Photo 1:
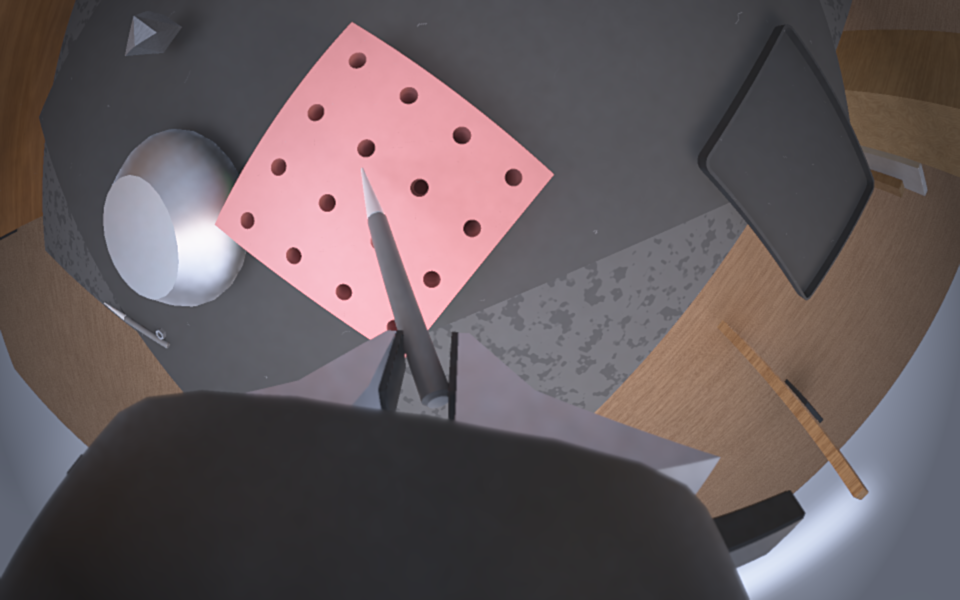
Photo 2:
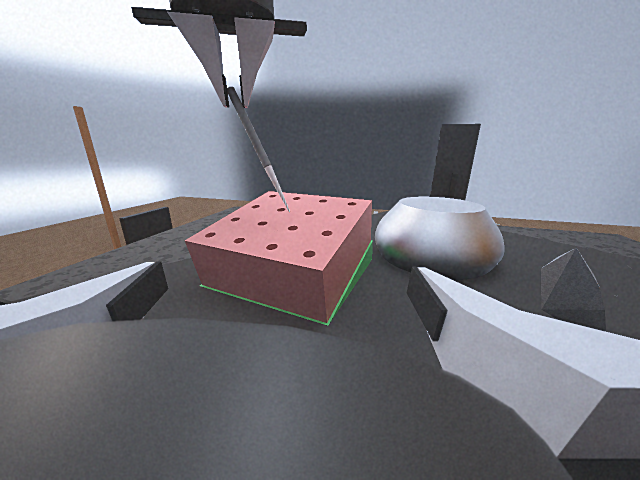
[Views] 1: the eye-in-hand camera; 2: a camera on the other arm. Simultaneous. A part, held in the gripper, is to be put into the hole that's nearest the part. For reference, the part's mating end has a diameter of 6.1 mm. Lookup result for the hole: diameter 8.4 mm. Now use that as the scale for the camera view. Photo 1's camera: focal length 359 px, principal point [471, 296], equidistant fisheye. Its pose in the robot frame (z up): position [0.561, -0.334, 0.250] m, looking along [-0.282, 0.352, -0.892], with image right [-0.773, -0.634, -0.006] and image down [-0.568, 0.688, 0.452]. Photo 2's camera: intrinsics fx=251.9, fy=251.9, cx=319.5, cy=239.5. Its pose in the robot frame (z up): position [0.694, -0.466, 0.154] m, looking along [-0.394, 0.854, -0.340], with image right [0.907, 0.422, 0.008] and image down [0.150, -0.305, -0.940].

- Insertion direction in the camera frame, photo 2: [0.07, 0.86, 0.50]
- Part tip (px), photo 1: [362, 168]
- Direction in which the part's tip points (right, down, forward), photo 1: [-0.36, -0.69, 0.63]
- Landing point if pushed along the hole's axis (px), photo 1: [366, 169]
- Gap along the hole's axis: 0.99 cm
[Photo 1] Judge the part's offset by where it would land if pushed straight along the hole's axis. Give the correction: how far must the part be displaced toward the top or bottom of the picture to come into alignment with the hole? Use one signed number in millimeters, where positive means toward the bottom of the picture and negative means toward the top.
-9.5 mm
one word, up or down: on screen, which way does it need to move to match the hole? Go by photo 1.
up
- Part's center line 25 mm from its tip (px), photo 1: [370, 197]
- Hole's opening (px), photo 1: [366, 148]
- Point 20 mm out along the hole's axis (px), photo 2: [289, 204]
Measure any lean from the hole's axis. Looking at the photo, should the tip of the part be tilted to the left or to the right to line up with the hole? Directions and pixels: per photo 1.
To the right.
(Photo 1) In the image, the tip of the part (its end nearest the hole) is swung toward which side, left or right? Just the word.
left
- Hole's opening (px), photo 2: [292, 228]
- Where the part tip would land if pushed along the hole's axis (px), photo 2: [291, 223]
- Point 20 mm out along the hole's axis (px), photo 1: [357, 143]
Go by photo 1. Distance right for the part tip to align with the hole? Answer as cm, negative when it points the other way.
0.02
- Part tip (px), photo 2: [289, 212]
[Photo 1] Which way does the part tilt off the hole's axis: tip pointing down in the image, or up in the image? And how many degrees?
Up, 28°
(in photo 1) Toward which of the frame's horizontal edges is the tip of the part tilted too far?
Toward the top edge
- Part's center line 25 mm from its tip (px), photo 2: [276, 184]
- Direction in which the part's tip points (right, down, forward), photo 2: [0.43, 0.90, 0.08]
